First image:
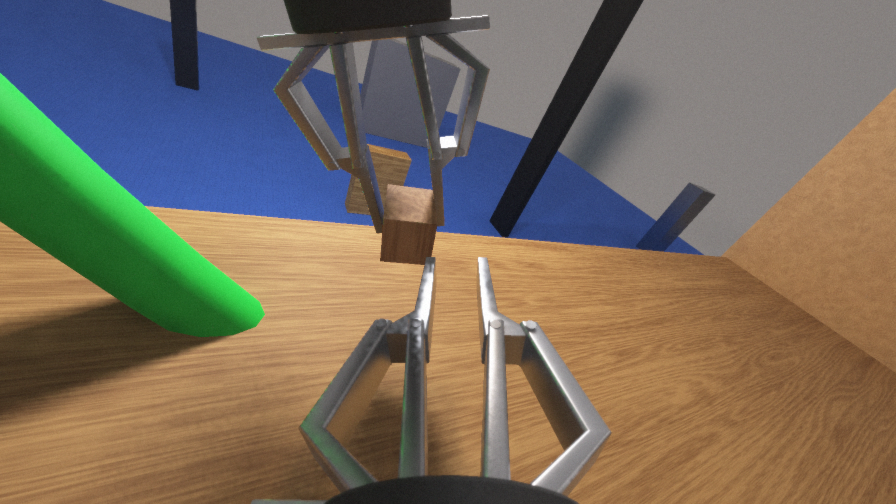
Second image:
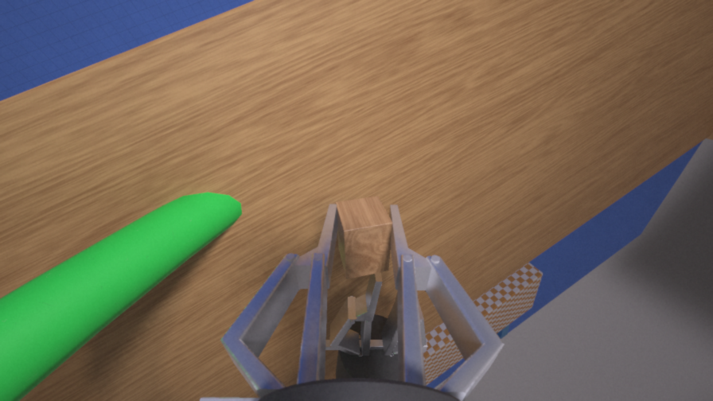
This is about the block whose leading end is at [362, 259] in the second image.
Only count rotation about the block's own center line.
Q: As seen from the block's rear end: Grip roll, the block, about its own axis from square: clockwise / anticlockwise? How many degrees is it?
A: anticlockwise, 15 degrees
